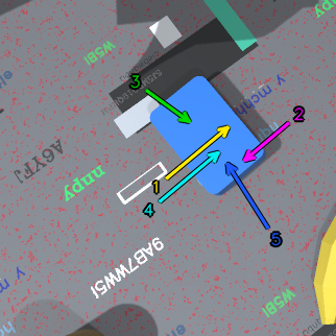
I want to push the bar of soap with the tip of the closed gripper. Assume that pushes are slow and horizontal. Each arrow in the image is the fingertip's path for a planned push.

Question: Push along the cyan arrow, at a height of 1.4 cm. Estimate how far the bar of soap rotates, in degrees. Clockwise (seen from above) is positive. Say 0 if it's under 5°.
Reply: -24
